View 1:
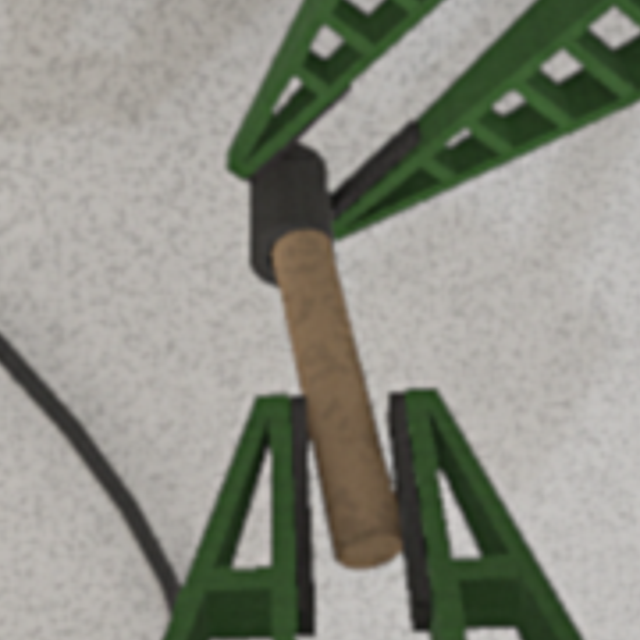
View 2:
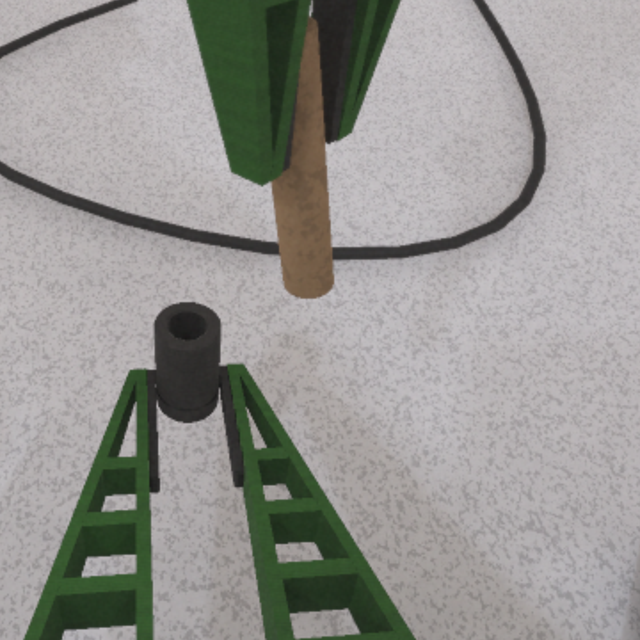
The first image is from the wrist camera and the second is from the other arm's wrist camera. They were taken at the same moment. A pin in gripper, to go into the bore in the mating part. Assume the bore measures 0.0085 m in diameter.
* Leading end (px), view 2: [308, 283]
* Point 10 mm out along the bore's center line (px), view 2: [187, 288]
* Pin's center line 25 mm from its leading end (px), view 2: [296, 149]
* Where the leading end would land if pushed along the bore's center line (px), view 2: [292, 402]
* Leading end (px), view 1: [301, 248]
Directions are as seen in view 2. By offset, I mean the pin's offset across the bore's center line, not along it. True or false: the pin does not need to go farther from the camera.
False
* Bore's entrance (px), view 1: [291, 259]
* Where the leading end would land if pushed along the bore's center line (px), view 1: [295, 122]
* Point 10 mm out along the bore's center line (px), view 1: [293, 302]
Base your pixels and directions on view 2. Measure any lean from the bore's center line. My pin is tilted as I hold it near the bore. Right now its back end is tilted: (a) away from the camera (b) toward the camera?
b
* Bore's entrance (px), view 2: [187, 323]
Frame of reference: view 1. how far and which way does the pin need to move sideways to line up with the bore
1.5 mm left
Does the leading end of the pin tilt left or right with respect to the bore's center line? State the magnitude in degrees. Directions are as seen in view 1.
Left, 8°
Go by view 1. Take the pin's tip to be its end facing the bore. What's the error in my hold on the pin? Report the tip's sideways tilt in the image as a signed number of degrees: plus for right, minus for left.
-8°
